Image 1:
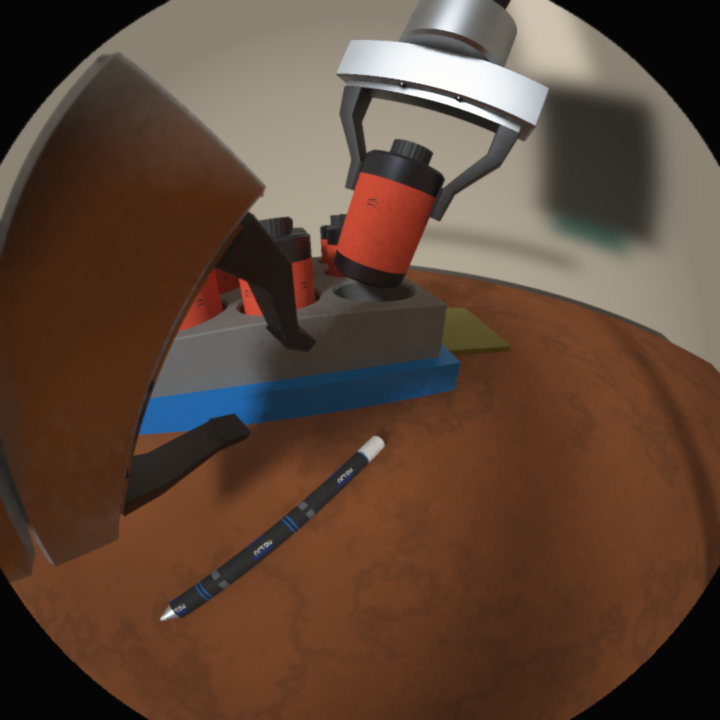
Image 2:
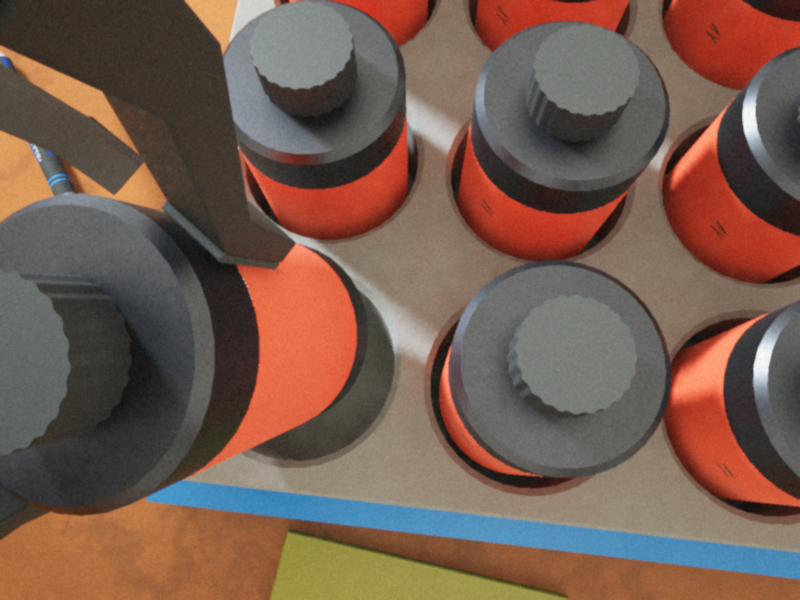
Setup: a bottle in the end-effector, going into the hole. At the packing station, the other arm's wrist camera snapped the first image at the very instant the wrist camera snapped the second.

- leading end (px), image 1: (367, 272)
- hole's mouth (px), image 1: (374, 288)
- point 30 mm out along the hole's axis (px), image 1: (374, 248)
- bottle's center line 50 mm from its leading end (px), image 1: (391, 206)
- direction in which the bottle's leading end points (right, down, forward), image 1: [-0.29, 0.72, 0.63]
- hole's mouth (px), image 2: (298, 361)
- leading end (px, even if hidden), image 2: (285, 332)
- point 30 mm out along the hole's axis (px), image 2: (277, 342)
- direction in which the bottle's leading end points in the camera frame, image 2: [0.23, 0.01, 0.97]
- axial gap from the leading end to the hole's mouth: 13 mm
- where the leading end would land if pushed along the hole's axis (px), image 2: (293, 341)
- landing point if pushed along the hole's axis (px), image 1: (367, 289)
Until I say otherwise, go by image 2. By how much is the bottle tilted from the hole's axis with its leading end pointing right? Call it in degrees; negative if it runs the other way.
12.8
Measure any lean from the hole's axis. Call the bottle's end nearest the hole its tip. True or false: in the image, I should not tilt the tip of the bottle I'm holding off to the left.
False
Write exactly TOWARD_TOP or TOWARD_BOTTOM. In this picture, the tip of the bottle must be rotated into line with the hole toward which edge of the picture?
TOWARD_BOTTOM
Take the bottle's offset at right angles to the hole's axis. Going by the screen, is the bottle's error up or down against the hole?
The error is up on the screen.
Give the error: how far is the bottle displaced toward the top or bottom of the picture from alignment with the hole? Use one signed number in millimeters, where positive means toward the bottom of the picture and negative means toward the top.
-6 mm
